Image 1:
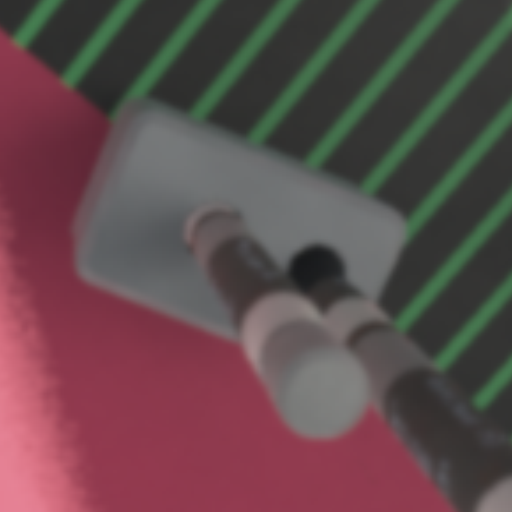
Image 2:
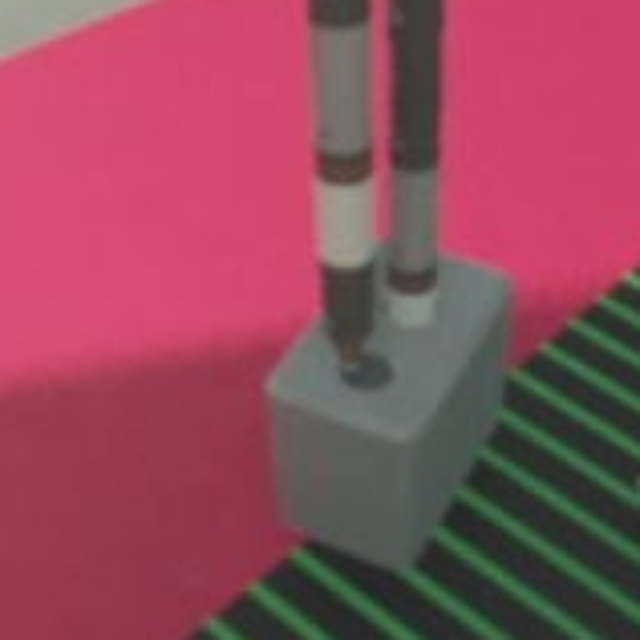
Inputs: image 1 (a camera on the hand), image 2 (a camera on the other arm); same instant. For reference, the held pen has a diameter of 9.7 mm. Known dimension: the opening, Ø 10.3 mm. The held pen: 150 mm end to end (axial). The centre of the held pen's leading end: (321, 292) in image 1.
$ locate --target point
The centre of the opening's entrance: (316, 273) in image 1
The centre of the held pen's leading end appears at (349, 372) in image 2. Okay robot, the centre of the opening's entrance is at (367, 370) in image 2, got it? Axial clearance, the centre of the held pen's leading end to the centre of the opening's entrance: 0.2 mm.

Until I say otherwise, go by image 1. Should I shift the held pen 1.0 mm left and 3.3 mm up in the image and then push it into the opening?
Yes. It's already straight, so go ahead.
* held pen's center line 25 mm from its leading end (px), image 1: (347, 322)
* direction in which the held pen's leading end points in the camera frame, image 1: [0.00, -0.29, 0.96]
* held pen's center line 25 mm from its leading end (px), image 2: (346, 268)
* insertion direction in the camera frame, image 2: [0.06, 0.63, 0.77]
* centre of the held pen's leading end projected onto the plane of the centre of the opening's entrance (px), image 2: (349, 372)
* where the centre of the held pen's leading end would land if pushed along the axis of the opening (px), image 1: (320, 292)
